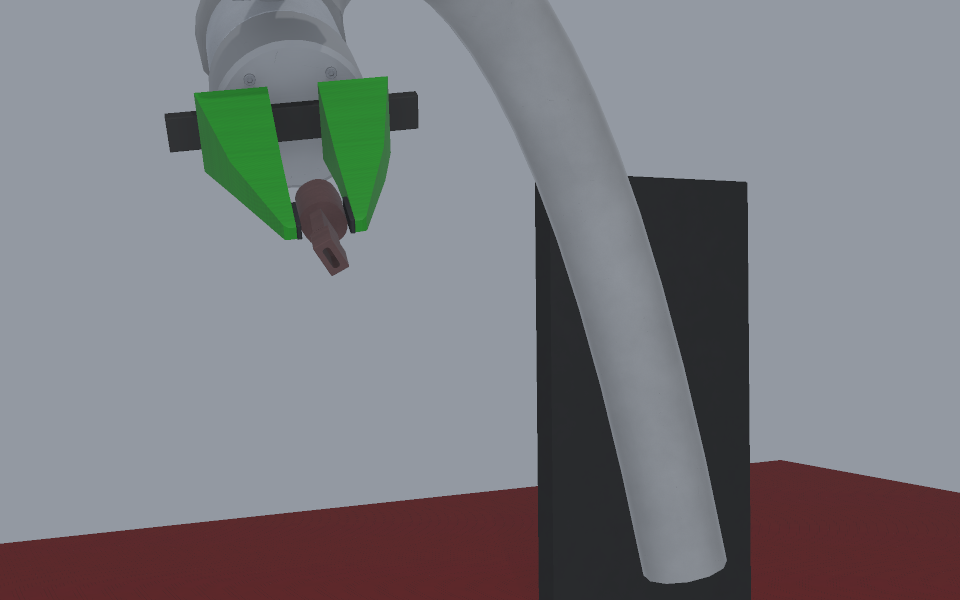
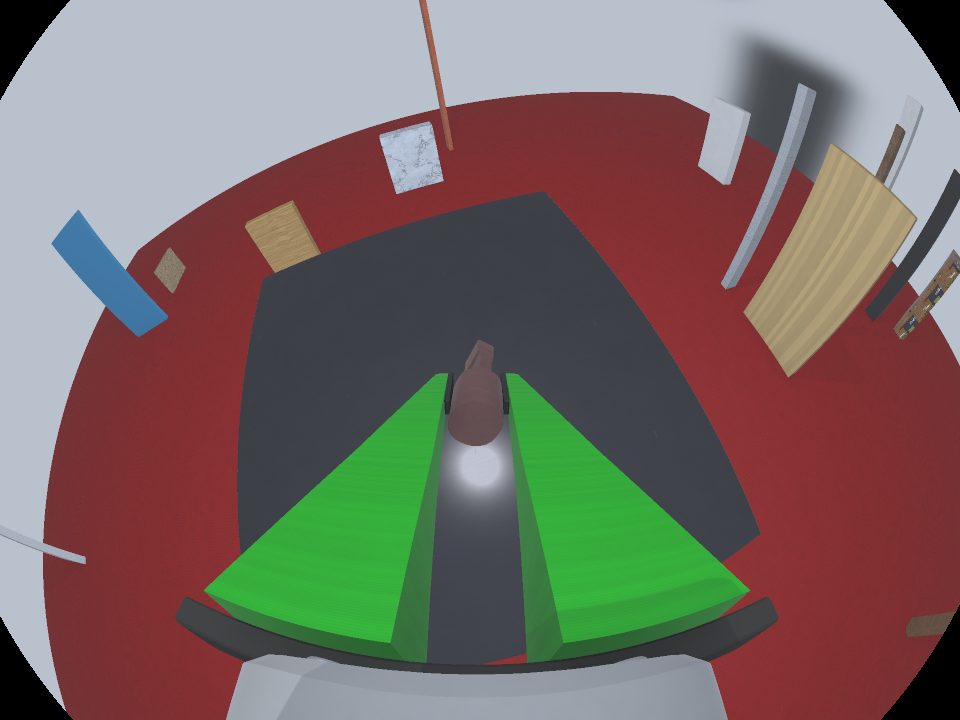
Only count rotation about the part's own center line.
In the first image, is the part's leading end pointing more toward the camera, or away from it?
toward

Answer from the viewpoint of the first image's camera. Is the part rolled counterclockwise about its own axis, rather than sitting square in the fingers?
yes
